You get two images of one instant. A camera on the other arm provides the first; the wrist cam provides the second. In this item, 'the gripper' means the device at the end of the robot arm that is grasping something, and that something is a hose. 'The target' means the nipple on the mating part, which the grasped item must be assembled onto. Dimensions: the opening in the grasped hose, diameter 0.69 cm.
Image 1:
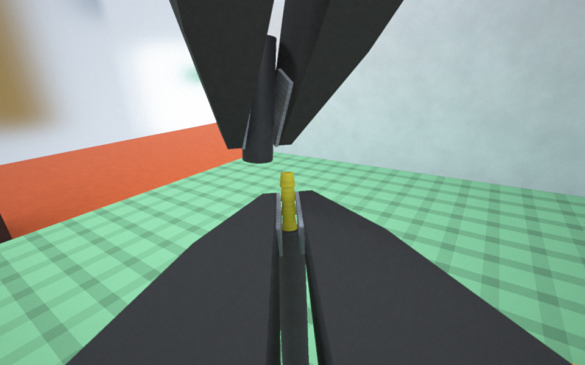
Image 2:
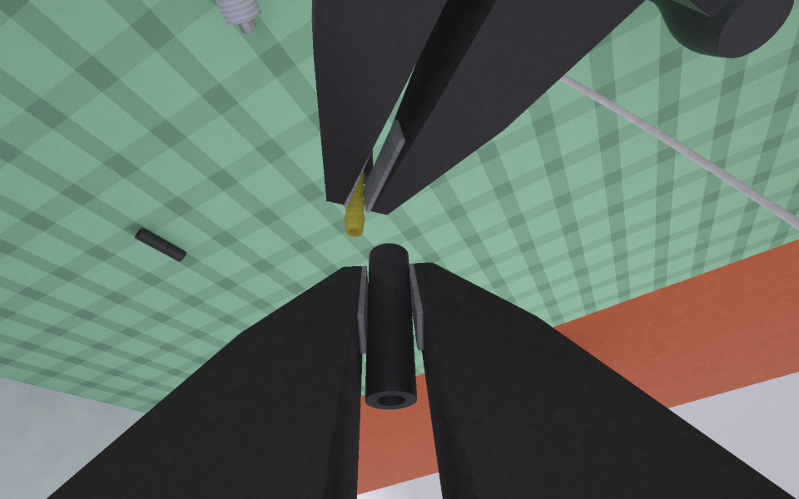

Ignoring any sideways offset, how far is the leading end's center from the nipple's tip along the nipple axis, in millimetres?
5.4 mm

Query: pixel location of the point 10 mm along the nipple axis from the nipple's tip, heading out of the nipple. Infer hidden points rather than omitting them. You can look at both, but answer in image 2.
(354, 260)

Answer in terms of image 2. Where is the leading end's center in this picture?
(388, 255)

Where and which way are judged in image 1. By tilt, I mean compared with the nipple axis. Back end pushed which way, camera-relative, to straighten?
Away from the camera.

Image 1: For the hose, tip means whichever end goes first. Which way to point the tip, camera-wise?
Toward the camera.

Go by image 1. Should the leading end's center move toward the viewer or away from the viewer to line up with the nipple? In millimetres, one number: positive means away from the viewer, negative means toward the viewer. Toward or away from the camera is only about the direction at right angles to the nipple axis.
-1.2

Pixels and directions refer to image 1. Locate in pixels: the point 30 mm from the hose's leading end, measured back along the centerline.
(258, 80)

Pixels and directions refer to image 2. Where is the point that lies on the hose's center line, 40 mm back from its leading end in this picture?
(390, 382)

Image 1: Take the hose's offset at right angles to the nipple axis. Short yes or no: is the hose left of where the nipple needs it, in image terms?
Yes

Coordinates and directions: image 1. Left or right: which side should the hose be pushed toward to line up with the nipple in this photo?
right

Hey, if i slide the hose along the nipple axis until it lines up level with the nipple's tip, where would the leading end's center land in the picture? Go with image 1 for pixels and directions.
(258, 173)

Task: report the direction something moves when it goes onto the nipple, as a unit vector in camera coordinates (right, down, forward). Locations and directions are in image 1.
[0.04, 0.98, 0.20]

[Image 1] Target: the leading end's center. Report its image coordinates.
(257, 160)

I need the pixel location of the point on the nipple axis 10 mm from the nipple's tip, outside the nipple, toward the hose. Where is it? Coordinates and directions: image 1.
(285, 147)

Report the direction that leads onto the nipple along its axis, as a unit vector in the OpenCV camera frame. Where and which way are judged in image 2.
[-0.07, -0.85, 0.53]

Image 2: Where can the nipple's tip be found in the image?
(354, 232)

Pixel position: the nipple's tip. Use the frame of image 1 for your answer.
(286, 172)

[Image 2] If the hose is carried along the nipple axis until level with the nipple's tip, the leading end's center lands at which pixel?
(388, 241)
